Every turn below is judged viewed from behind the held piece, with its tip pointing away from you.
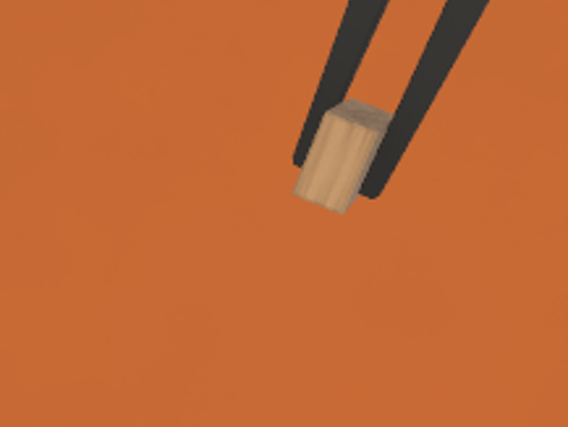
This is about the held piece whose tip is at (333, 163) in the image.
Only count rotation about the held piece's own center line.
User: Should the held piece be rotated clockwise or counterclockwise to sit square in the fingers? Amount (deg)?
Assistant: 2° counterclockwise
